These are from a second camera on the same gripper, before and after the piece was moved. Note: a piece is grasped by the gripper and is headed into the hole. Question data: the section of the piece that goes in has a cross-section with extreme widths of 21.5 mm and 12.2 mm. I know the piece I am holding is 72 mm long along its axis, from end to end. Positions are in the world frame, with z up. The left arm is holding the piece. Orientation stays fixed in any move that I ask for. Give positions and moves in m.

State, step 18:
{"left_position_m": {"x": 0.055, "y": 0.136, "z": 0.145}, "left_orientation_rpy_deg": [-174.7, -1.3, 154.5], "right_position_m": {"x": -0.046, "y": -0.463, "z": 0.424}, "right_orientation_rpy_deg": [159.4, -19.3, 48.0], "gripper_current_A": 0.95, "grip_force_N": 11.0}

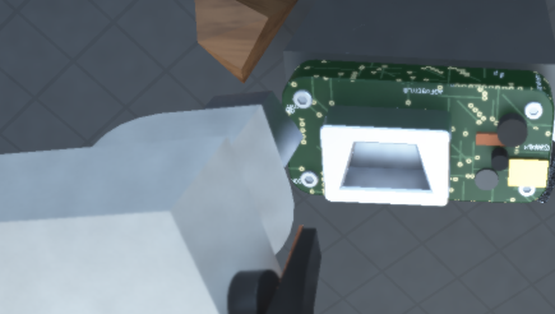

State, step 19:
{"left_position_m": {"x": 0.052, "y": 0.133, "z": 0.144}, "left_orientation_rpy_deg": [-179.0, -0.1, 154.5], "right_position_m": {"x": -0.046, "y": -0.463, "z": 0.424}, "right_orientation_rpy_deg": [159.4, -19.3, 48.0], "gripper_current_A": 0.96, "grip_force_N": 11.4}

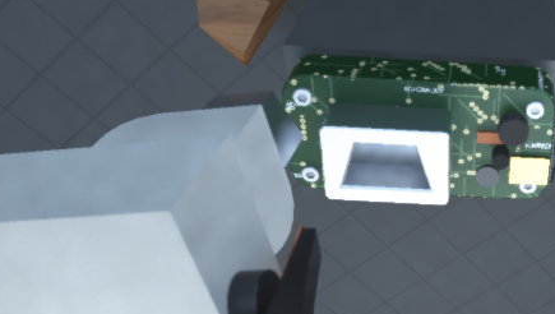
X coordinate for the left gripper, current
0.052 m

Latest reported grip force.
11.4 N

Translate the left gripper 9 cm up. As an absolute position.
{"x": 0.052, "y": 0.133, "z": 0.234}
